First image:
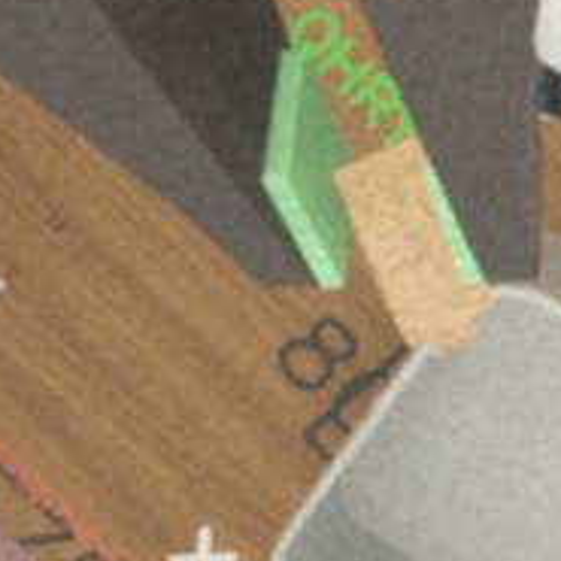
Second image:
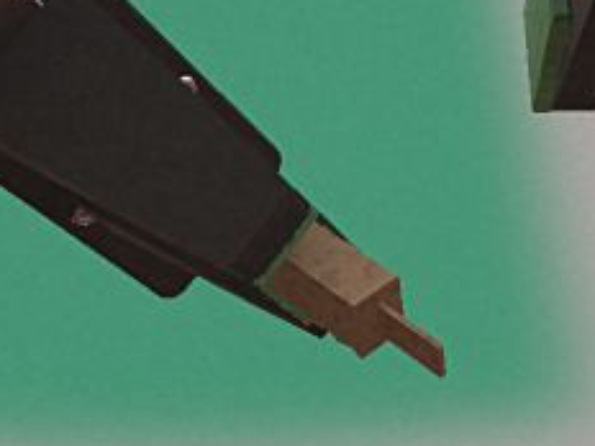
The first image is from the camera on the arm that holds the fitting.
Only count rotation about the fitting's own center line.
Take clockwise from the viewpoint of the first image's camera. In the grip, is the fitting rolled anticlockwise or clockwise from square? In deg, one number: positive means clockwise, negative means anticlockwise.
-28
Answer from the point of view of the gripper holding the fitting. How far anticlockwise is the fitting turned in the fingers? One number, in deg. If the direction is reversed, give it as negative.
28
